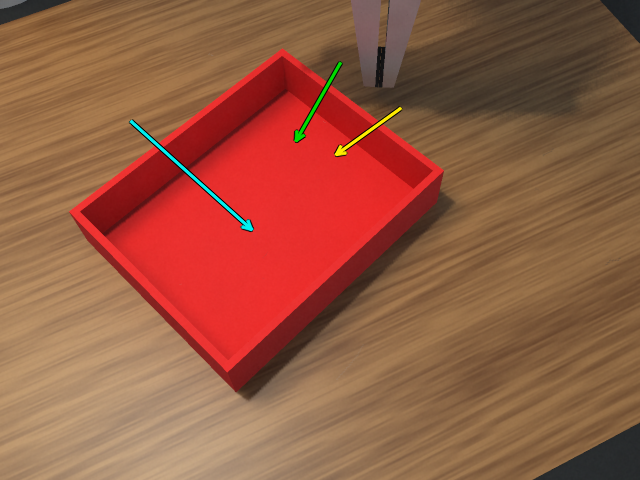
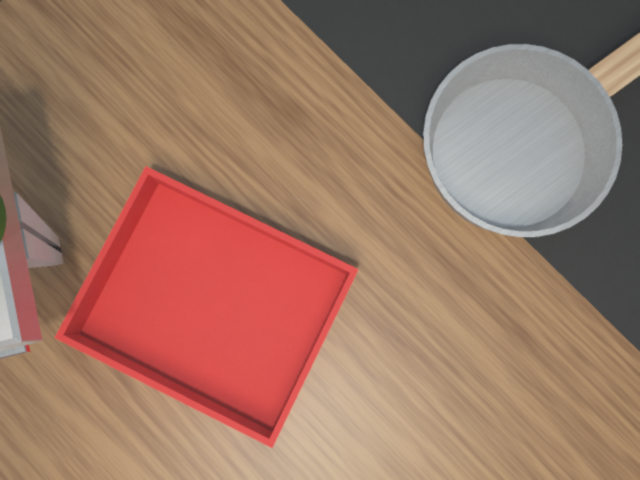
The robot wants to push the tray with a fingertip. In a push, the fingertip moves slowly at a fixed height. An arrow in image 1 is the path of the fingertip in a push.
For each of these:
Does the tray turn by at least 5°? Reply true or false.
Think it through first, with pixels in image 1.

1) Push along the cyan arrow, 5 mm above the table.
Center of mass: (262, 212)
Path: (131, 121) to (251, 229)
Looking along the push, its line passes 9 mm right of the center of mass.
Pushing on the right turns it counterclockwise.
Answer: true
